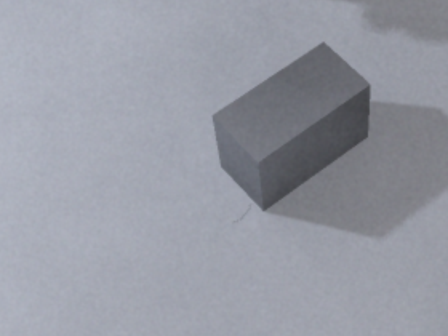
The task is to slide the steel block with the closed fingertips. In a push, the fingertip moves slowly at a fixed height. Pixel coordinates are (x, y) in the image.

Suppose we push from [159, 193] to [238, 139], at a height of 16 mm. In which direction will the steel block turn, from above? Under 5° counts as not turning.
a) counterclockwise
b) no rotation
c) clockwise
c
